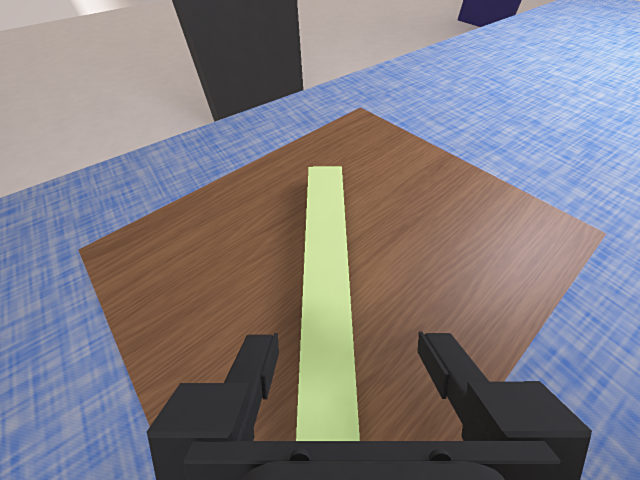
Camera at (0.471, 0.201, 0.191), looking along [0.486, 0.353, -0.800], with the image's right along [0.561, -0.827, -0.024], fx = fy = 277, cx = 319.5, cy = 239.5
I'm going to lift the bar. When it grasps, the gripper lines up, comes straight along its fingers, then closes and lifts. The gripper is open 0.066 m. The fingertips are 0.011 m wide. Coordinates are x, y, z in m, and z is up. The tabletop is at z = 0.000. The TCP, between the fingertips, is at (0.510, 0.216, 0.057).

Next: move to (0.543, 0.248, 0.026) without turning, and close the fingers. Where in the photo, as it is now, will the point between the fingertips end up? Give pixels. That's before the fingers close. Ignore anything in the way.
(328, 287)

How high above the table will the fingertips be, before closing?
0.026 m

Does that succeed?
No.
